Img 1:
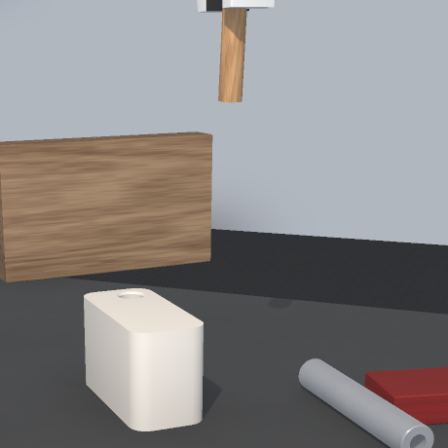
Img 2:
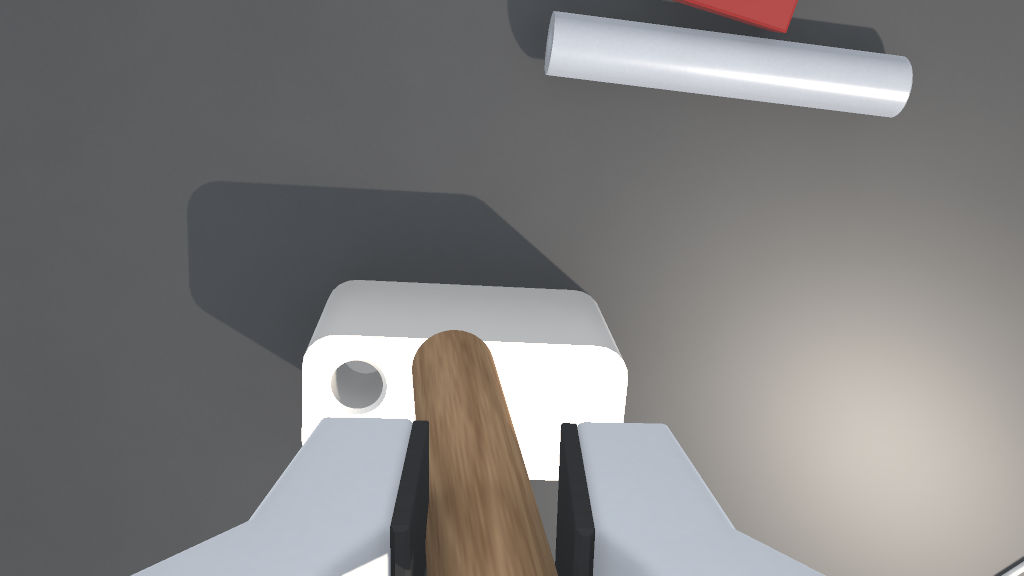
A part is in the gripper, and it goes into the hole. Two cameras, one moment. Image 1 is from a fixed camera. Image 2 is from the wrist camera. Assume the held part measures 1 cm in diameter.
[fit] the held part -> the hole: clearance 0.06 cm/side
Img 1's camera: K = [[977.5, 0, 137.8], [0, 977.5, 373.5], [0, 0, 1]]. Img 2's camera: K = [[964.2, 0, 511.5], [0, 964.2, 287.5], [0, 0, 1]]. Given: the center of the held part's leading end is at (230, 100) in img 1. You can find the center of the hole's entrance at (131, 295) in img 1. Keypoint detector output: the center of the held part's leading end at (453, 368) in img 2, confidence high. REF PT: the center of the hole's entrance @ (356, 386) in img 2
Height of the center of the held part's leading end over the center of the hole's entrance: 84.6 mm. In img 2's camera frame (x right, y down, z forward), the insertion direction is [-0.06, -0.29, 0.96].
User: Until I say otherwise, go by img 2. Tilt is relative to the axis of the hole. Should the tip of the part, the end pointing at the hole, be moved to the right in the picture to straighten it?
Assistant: Yes
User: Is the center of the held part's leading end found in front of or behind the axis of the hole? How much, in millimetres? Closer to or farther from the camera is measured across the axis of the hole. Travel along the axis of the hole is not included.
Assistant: 40.1 mm in front
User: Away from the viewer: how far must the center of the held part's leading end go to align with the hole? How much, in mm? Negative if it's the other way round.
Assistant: +40.1
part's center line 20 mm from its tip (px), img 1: (232, 50)
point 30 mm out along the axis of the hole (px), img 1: (130, 229)
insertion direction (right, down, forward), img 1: [0.01, 0.94, 0.33]
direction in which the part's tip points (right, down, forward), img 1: [-0.02, 0.92, 0.39]
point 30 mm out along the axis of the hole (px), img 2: (340, 448)
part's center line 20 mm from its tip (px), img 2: (466, 441)
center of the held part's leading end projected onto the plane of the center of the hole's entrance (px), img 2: (454, 218)
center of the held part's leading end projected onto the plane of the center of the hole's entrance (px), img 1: (225, 296)
